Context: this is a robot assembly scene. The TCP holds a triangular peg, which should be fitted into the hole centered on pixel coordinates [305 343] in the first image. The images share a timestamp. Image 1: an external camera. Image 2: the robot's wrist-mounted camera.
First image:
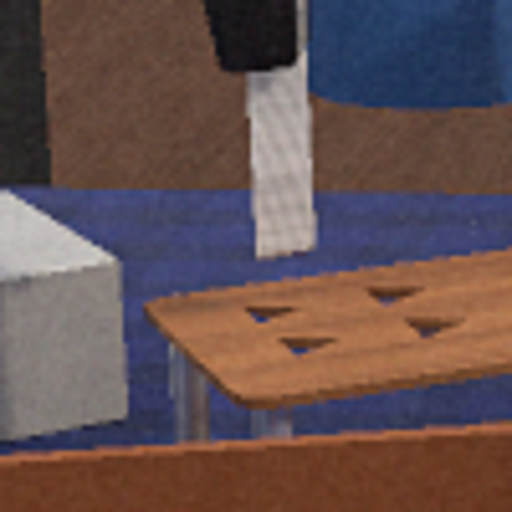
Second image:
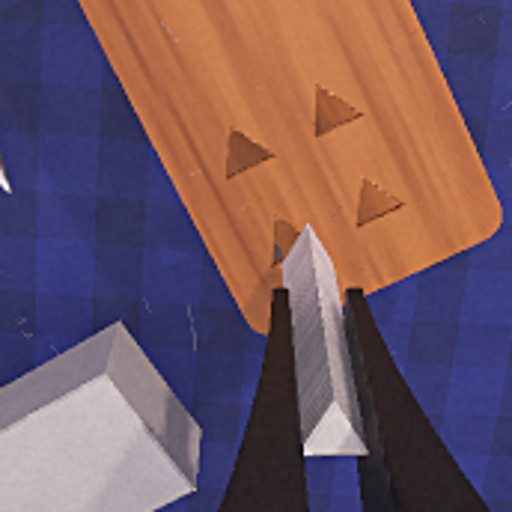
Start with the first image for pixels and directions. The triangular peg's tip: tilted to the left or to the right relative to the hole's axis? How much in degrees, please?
0.0°
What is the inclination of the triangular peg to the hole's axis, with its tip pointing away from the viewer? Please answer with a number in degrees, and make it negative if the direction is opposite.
0.0
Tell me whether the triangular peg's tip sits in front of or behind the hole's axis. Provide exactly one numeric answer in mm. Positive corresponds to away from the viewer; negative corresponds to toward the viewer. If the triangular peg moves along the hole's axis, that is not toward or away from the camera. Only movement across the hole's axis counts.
13
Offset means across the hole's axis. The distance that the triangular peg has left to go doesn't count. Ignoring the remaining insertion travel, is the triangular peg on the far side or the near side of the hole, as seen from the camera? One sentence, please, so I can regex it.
It is on the far side.
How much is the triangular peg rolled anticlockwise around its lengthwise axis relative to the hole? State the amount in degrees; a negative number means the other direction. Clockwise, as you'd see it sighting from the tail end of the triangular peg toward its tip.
-25.6
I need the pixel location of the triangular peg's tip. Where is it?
(279, 252)
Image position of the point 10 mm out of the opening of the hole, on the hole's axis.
(302, 271)
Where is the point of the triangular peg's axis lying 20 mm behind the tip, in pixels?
(272, 109)
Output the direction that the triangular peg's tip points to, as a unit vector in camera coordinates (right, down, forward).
[0.02, 0.96, 0.28]
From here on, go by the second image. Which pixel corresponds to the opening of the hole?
(374, 203)
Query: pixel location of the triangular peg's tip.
(307, 248)
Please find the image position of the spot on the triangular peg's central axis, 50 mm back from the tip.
(326, 390)
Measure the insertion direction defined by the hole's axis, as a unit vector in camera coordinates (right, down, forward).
[0.02, -0.21, 0.98]
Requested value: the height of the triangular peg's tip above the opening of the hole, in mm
9 mm
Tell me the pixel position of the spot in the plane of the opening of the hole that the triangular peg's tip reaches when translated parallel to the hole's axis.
(304, 230)
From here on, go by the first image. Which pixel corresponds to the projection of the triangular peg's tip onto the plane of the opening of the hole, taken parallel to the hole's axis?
(282, 316)
